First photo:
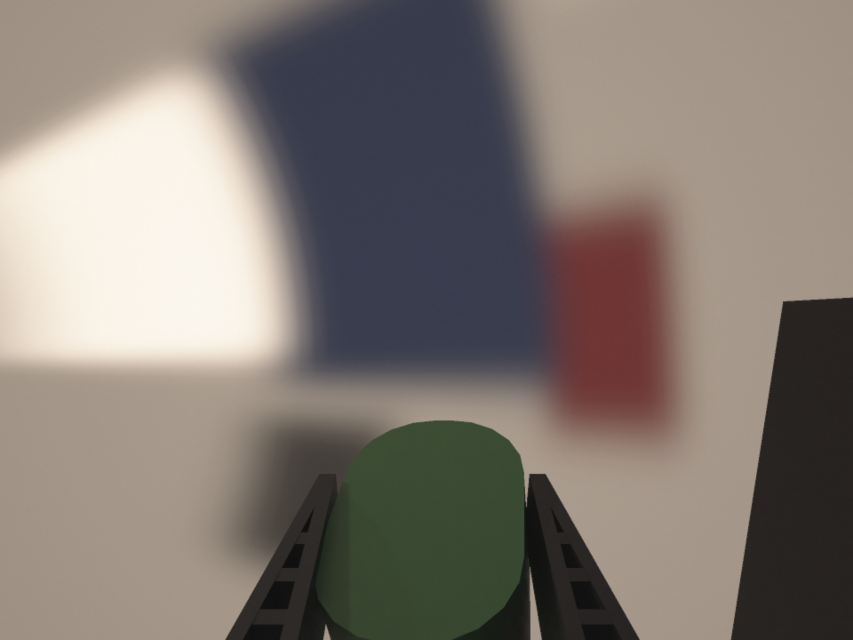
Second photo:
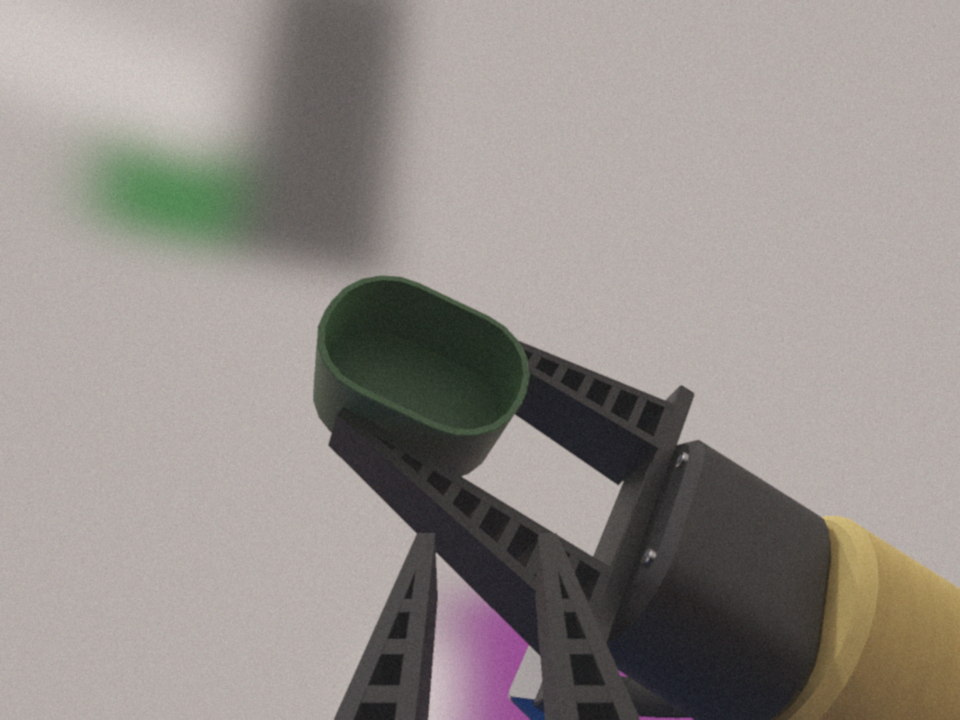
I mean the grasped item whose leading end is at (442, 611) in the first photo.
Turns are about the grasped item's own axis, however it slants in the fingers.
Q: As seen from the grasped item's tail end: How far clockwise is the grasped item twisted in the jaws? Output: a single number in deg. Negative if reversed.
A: 7.7
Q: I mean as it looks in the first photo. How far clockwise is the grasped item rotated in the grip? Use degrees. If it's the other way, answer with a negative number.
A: 7.7
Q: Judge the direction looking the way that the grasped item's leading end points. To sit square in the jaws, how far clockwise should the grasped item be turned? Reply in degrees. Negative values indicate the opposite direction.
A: -7.7
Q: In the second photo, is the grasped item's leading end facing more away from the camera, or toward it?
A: toward
